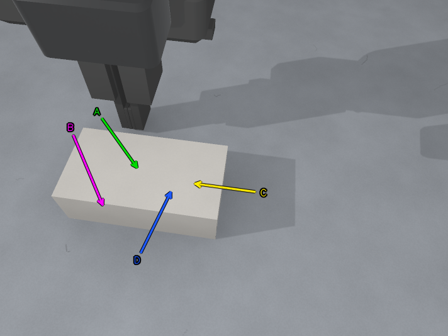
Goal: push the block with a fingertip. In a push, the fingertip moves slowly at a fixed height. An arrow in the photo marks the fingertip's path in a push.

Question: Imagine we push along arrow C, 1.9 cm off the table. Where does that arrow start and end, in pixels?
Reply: From (254, 191) to (195, 183)

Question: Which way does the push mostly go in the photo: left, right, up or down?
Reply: left

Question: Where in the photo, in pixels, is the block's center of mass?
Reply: (147, 182)

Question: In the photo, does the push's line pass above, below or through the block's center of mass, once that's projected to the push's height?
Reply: Through it

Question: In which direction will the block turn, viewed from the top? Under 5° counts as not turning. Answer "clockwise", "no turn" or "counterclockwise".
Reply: no turn
